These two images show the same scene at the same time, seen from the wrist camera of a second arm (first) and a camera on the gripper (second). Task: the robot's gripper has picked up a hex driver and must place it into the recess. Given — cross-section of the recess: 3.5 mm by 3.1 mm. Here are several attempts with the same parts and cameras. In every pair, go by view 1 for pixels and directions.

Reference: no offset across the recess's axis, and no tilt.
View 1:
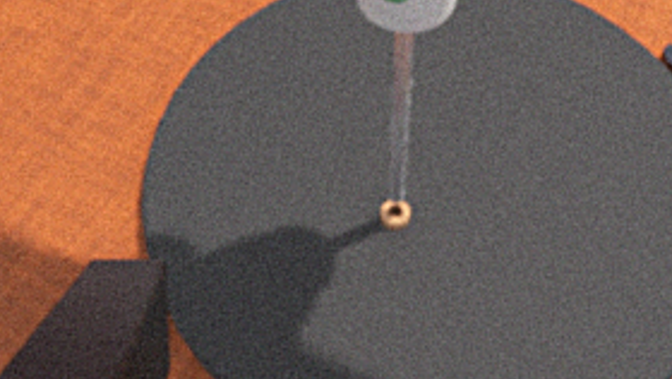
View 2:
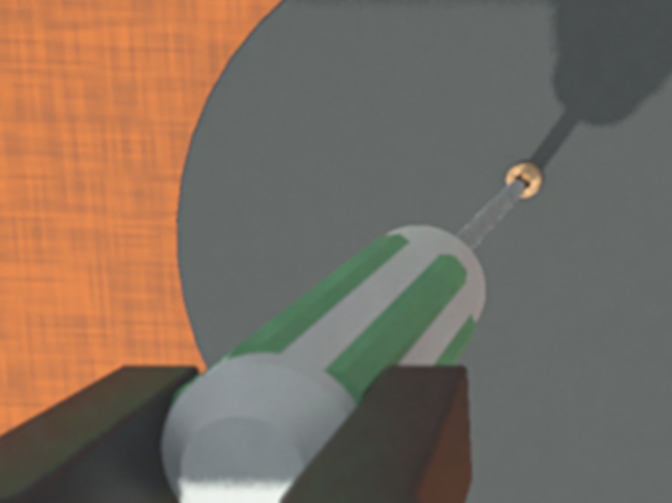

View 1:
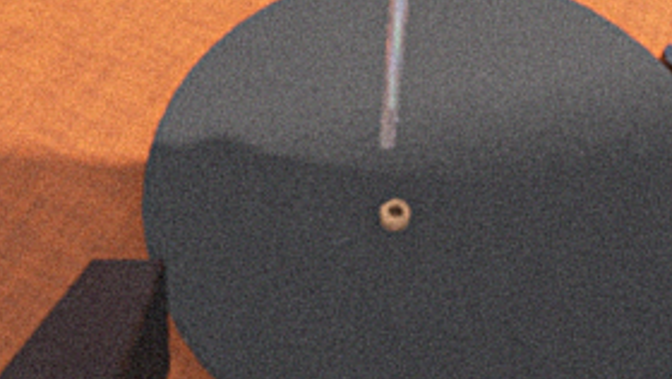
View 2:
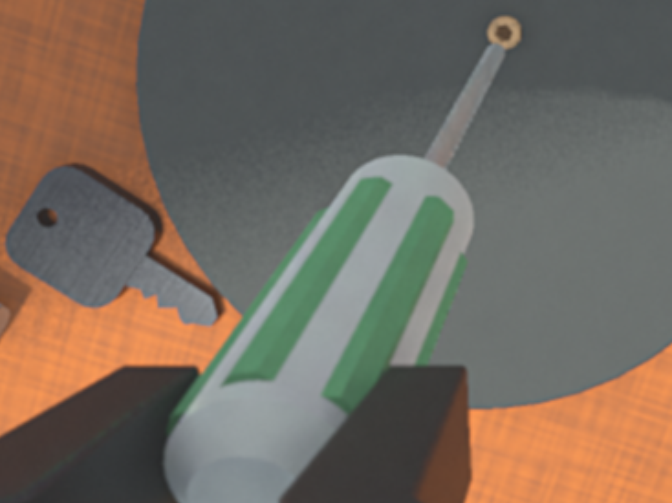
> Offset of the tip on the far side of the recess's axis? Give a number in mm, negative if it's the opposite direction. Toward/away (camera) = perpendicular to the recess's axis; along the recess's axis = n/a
+2

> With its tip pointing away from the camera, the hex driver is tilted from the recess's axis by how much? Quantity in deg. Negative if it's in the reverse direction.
-14

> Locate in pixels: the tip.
[387, 144]

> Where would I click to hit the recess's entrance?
[395, 210]

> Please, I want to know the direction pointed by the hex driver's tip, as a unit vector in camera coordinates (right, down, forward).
[-0.07, 0.82, 0.56]
